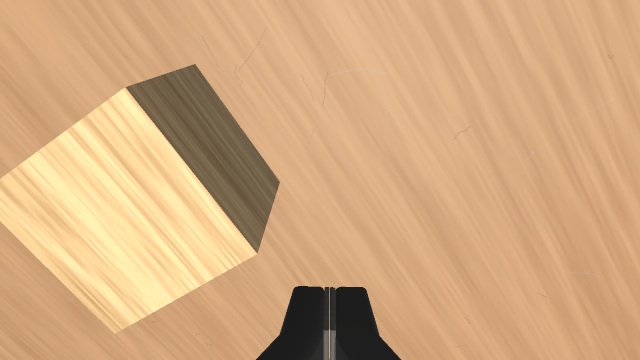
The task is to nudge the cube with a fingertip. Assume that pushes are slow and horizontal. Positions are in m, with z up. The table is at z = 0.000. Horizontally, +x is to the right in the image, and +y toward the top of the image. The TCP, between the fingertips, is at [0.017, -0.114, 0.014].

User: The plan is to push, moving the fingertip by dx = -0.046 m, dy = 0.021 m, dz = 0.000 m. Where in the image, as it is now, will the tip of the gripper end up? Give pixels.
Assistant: [172, 242]

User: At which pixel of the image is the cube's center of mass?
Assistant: [158, 187]

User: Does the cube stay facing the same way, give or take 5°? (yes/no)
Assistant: no

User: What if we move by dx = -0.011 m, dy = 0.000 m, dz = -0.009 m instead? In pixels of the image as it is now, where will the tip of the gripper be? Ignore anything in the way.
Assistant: [295, 286]
